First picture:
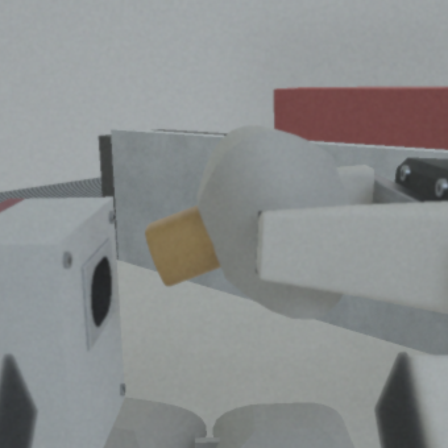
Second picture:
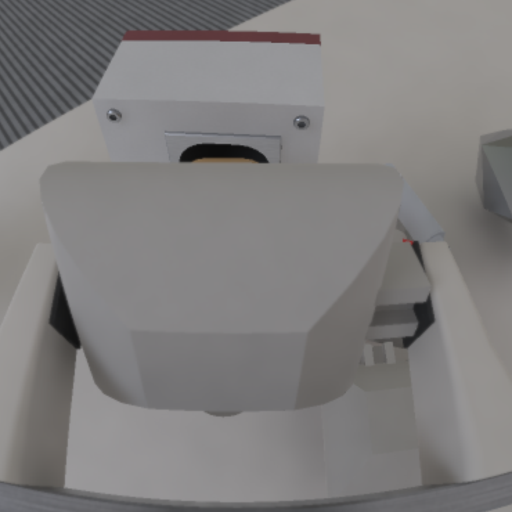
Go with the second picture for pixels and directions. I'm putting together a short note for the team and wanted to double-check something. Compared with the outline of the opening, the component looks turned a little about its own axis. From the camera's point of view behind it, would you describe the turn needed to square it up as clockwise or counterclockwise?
Counterclockwise
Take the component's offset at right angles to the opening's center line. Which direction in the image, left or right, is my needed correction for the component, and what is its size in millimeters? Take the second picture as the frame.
Left, 1 mm
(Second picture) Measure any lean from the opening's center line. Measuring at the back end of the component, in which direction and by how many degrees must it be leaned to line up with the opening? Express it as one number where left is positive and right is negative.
+3°
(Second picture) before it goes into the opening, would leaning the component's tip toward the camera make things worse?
no
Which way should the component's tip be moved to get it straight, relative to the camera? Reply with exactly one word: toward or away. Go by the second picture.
toward
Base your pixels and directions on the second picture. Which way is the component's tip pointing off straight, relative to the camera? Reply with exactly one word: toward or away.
away
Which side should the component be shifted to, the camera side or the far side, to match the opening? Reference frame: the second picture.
The far side, 10 mm.
